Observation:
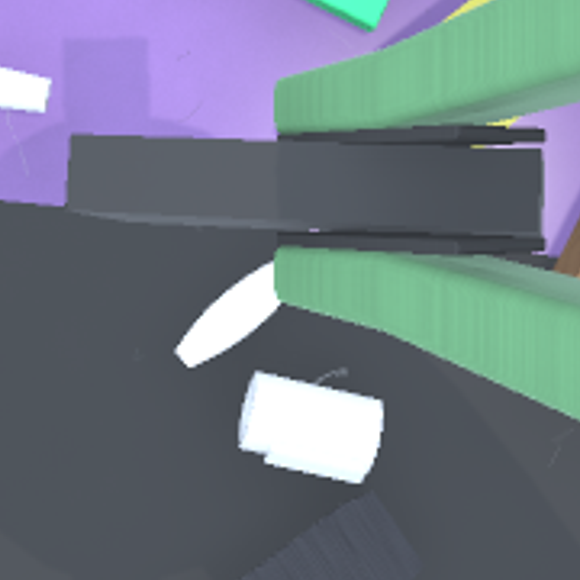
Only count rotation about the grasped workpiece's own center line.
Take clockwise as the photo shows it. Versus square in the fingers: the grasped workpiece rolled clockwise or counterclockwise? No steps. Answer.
clockwise

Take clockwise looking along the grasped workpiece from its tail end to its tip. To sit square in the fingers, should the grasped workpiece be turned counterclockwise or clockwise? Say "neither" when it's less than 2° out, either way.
counterclockwise

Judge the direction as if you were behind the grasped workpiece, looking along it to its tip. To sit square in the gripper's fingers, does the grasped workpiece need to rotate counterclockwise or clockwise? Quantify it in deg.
counterclockwise, 5°

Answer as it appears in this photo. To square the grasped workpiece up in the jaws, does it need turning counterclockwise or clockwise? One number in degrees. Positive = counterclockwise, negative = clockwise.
5
